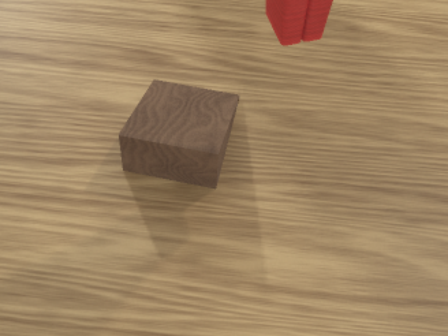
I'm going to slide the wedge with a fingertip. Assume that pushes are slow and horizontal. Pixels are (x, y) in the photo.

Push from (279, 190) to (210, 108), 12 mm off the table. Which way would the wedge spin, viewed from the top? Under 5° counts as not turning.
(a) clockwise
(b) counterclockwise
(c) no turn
b
